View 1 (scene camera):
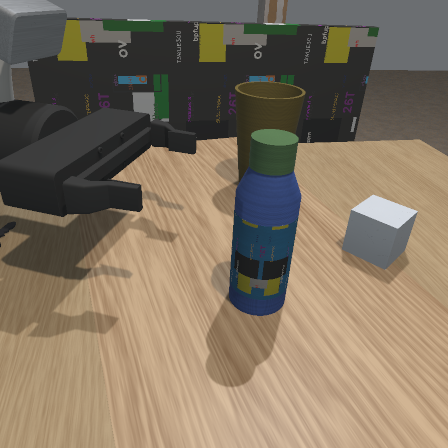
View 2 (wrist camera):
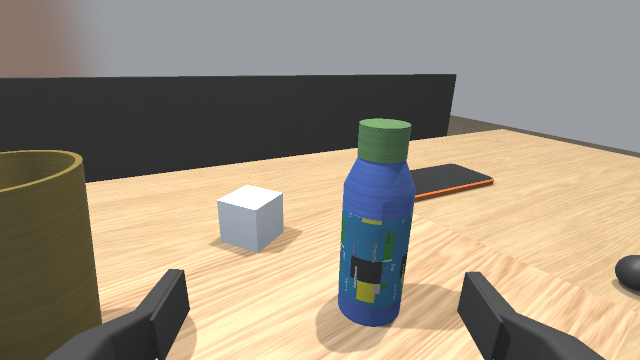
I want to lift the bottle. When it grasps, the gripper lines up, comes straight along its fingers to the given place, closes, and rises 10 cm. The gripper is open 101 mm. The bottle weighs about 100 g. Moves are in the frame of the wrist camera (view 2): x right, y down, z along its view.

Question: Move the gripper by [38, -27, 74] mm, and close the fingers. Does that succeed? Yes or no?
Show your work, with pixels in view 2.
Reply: Open fingertips: [301, 201] and [470, 204]
Their height above the table: 77 mm
Way in: clear.
The fingers overlap it by 18 mm from their tips.
Width at the pads: 41 mm
Once gripped, the pads press on it about 10° from head-on.
Weight: about 100 g
Center of mass: [374, 233]
The pads can hold that.
Answer: Yes

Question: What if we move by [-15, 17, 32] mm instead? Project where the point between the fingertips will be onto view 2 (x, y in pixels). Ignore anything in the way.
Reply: [292, 303]

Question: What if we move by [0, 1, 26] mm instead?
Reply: [324, 272]

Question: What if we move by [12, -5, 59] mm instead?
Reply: [344, 244]

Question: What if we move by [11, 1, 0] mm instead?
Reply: [354, 292]

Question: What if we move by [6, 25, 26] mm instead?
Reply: [337, 326]

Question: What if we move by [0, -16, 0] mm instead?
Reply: [325, 247]

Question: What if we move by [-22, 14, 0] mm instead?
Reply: [265, 328]
